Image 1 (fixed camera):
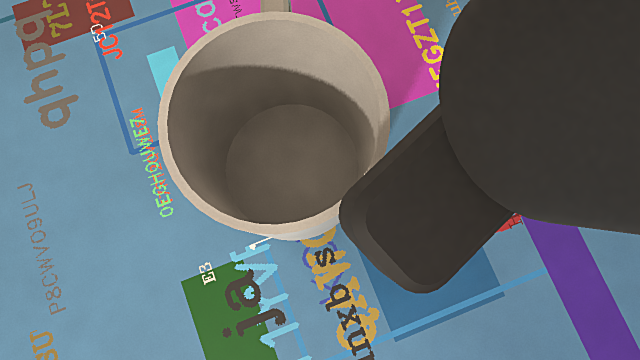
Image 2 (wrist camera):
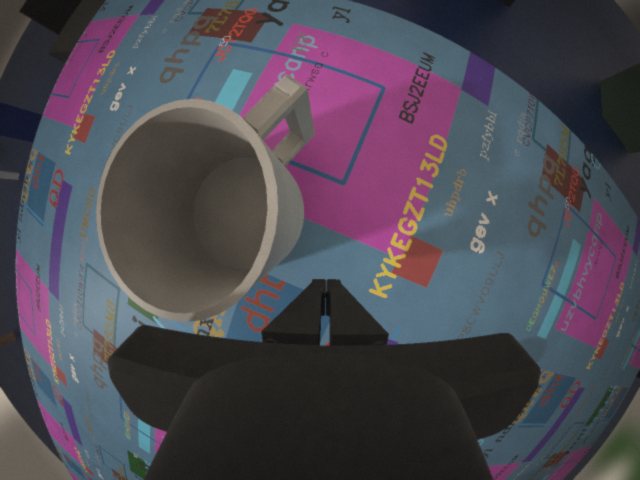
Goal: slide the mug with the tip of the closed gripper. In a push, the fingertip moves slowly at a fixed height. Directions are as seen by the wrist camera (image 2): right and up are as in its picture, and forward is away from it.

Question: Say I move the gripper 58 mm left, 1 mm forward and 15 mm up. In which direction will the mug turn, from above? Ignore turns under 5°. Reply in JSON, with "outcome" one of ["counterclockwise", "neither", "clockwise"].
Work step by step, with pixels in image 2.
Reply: The push goes from [326, 290] to [224, 263].
In image 2, it goes mostly left.
The center of mass is at [228, 204].
The push's line passes below the center of mass.
Pushing left, below the center of mass, turns it clockwise.
Answer: {"outcome": "clockwise"}
